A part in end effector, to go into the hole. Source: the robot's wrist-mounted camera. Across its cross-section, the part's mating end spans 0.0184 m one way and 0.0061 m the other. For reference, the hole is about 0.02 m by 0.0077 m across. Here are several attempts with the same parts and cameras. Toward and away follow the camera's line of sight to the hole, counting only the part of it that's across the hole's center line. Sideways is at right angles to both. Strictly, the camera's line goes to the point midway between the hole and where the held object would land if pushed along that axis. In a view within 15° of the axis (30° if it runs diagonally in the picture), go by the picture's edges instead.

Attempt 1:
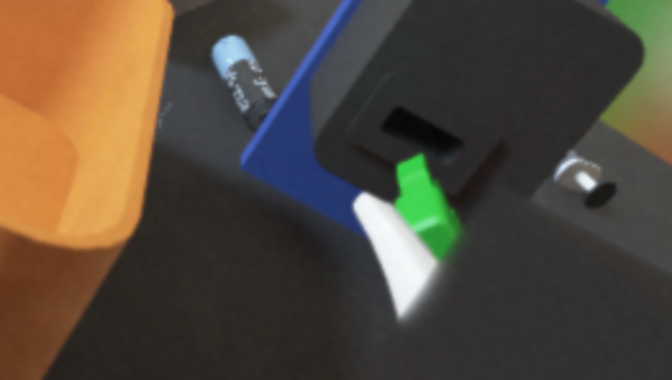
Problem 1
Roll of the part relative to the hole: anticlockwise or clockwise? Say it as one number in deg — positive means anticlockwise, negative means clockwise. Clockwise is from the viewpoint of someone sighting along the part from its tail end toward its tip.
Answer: -29

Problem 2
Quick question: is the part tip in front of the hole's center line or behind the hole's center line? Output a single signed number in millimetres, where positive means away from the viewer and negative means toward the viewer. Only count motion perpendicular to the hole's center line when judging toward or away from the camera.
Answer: 2.9

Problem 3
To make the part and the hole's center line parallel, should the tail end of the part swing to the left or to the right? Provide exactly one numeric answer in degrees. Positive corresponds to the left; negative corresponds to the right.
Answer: -1

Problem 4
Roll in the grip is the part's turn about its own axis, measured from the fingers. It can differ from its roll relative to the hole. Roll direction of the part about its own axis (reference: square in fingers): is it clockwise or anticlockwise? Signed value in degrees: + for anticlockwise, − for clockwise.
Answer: -30

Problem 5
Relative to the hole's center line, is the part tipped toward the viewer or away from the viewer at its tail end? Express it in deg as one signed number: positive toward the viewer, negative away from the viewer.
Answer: 8
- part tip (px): (426, 191)
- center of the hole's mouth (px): (422, 136)
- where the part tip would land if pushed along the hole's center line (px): (413, 149)

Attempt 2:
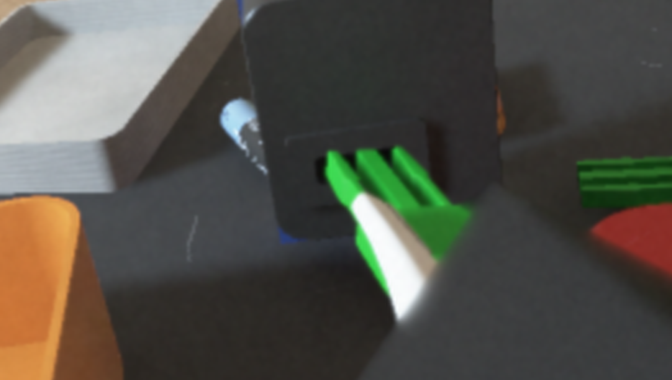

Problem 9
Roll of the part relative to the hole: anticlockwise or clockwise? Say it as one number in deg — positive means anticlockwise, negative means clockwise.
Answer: -12

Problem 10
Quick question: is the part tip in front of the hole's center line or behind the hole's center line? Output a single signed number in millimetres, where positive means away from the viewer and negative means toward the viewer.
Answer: -6.9

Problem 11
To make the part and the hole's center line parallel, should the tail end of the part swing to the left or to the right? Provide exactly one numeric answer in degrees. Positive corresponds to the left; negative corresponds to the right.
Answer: 12

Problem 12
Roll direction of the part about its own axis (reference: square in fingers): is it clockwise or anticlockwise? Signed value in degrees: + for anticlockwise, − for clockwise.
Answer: 29
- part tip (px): (364, 161)
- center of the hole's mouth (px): (358, 166)
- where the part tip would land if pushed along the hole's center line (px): (359, 139)

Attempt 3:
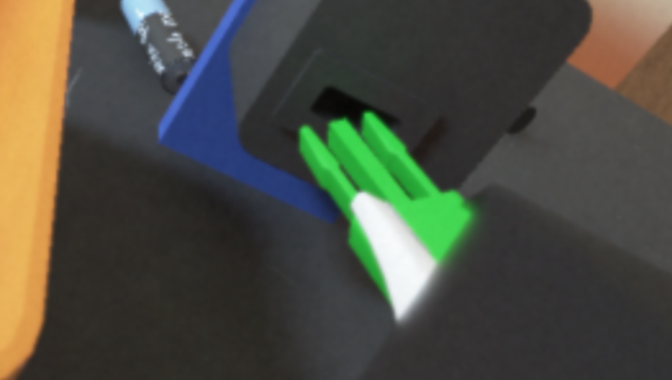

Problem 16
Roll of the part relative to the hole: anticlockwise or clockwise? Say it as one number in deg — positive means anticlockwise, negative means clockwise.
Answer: 32

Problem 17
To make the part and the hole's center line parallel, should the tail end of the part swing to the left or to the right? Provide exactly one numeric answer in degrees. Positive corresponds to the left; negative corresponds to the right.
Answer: 14

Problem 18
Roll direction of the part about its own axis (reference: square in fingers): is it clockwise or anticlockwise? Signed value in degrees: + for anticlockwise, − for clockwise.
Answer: 32

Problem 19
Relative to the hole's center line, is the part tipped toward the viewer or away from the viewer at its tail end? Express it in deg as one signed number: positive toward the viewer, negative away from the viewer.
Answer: -14
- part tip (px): (335, 131)
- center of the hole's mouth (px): (355, 116)
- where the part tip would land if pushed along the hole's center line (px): (332, 121)

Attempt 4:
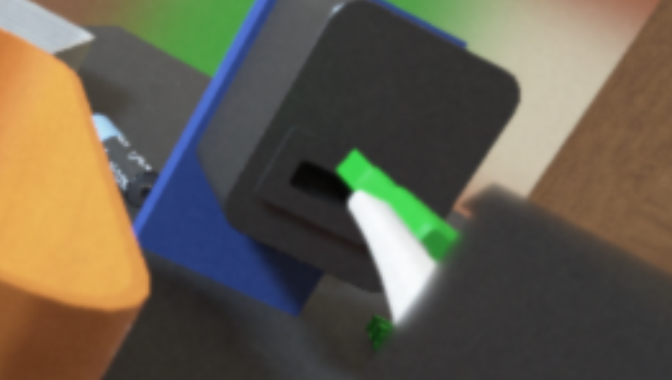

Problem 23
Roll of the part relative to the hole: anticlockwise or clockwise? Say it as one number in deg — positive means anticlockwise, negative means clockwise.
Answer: -13

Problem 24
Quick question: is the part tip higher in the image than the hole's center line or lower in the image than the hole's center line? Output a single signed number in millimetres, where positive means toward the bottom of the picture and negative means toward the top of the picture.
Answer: -7.7

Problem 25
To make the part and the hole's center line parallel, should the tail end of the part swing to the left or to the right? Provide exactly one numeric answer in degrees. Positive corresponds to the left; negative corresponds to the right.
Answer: 0

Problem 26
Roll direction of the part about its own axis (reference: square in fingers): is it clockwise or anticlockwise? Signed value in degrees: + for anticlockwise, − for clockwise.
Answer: -12

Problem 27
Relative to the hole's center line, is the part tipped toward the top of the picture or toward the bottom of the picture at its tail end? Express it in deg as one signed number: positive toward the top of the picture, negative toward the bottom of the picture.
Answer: -1
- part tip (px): (371, 181)
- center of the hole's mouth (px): (329, 187)
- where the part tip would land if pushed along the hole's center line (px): (348, 157)

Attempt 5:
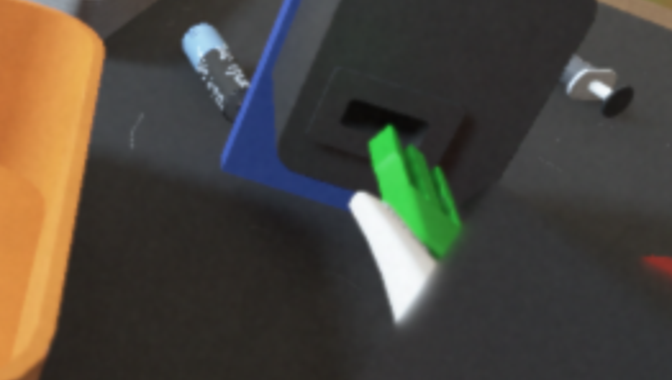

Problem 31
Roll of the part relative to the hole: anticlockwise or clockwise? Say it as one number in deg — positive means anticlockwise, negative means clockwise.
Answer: -24

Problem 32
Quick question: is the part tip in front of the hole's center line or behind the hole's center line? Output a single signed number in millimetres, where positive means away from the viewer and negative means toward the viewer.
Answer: 1.8

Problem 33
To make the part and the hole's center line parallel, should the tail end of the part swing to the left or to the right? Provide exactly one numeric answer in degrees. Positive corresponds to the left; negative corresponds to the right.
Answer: 0

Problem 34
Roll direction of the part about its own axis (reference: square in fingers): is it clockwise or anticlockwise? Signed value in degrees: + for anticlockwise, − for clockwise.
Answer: -14

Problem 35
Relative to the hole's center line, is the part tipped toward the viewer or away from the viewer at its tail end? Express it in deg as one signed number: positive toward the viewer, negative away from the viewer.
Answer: 0
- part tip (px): (405, 157)
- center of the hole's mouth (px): (384, 123)
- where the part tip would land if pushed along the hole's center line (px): (396, 127)

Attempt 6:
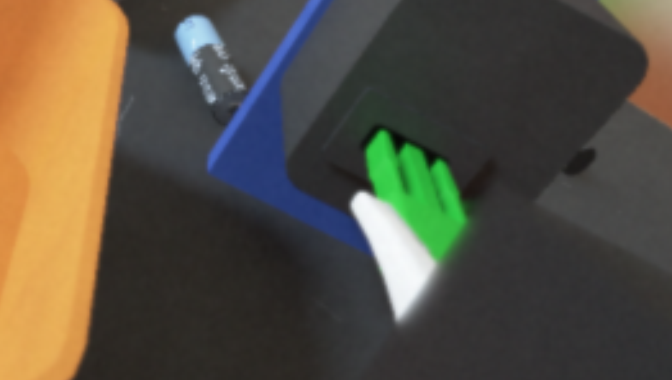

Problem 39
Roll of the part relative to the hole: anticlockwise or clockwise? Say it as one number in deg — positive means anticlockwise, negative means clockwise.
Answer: 0

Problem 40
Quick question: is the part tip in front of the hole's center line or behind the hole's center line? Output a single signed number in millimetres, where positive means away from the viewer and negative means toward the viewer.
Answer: 0.0

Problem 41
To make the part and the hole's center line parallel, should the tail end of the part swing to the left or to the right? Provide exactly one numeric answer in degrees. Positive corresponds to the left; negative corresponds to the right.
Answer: 0

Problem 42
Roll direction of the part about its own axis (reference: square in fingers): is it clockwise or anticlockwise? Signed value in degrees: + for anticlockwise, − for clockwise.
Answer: 0

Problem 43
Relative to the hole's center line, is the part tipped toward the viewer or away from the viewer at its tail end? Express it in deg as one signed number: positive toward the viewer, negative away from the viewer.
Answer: 0
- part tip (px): (405, 157)
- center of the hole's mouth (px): (404, 154)
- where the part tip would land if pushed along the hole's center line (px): (404, 154)

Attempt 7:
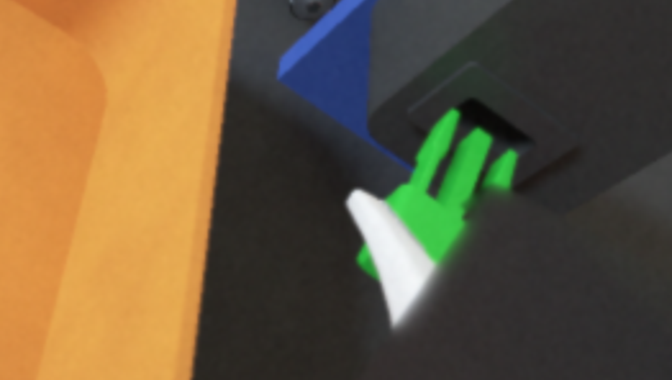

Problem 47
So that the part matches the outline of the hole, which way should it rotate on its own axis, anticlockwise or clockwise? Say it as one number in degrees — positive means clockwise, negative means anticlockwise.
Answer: 9

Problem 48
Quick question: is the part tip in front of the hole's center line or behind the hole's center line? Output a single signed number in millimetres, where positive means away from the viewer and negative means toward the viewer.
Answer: -3.5

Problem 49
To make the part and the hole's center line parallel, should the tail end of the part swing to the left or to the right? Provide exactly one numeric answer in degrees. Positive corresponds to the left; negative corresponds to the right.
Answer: -14

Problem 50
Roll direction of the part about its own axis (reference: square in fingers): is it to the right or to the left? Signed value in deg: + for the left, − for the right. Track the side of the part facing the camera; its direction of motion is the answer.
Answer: 0

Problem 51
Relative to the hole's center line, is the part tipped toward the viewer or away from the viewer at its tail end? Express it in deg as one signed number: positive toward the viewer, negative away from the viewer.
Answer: 6
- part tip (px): (475, 140)
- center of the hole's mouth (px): (491, 129)
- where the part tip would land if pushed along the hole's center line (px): (473, 118)

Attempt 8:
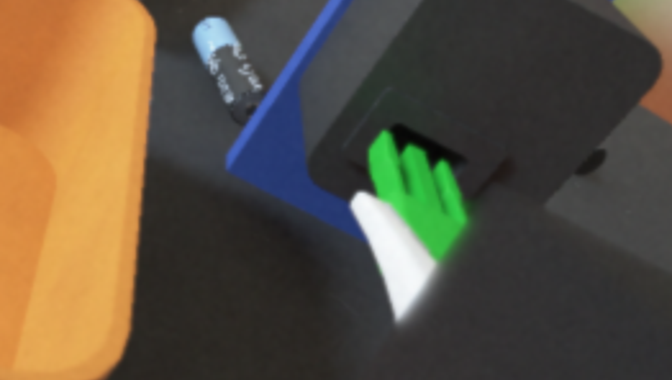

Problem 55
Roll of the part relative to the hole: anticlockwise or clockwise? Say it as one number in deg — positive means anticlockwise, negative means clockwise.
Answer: 0

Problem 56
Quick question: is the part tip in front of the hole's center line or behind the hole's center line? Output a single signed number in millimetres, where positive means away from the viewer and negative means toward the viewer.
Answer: -4.0

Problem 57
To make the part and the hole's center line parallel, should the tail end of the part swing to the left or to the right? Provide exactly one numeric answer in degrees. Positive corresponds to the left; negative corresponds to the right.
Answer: 0

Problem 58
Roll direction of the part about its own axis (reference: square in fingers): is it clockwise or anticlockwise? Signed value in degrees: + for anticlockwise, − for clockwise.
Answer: 0

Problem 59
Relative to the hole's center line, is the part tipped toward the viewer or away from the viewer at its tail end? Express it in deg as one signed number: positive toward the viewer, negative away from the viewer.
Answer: 0
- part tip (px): (408, 157)
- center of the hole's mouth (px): (423, 153)
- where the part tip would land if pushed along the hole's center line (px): (403, 143)
